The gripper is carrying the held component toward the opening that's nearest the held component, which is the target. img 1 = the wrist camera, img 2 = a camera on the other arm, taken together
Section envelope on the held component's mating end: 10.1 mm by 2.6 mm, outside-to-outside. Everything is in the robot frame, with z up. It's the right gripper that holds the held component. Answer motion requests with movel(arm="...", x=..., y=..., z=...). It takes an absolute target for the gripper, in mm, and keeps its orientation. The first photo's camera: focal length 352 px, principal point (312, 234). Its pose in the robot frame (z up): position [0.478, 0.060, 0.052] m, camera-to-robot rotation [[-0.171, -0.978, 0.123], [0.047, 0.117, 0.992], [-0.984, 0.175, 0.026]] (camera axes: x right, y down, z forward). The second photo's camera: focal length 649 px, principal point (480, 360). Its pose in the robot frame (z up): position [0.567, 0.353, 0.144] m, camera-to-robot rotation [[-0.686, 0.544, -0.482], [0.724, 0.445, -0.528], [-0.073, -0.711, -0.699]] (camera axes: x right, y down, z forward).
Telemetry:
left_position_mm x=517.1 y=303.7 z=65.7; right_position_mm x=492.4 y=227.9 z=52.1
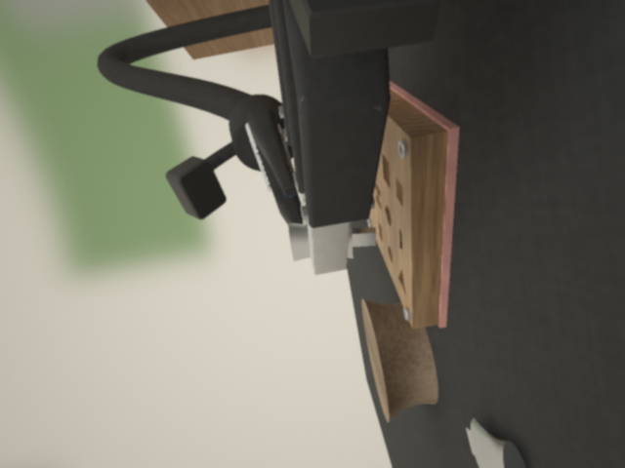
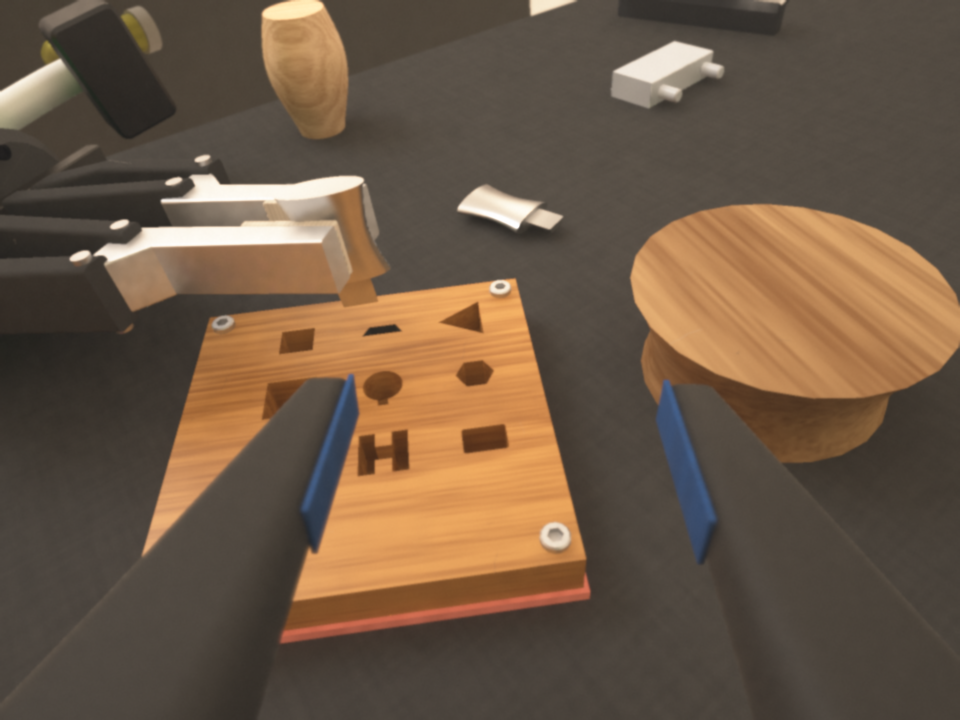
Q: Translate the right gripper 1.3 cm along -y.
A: movel(arm="right", x=492.4, y=214.9, z=52.1)
